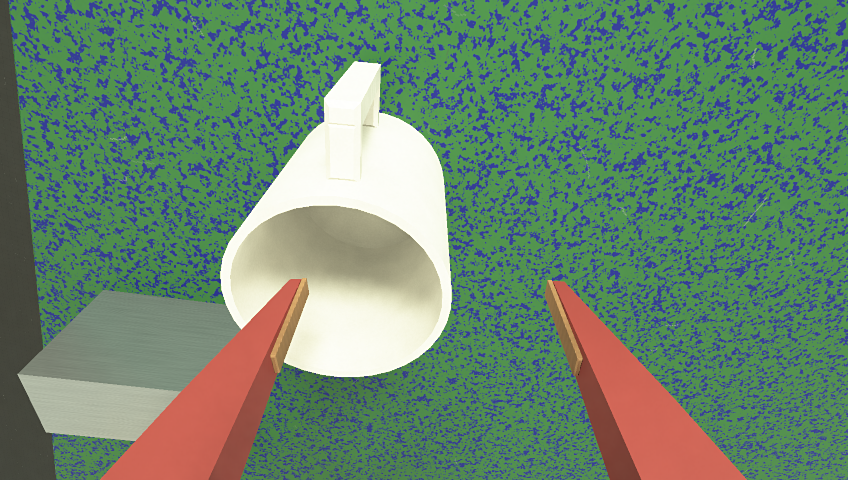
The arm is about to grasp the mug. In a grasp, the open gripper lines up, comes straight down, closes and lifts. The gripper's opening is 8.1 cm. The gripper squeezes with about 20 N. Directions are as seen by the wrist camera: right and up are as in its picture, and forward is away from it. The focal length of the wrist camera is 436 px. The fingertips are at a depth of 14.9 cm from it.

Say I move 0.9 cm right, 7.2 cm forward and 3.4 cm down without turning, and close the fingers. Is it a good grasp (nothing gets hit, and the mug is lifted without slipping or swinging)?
No

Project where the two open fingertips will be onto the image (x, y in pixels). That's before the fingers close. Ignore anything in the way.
(363, 338) and (522, 339)

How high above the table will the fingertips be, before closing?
6.9 cm

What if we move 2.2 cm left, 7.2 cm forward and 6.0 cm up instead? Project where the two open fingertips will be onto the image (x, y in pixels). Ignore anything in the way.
(302, 152) and (462, 153)

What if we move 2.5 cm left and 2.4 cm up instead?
(234, 214) and (471, 216)
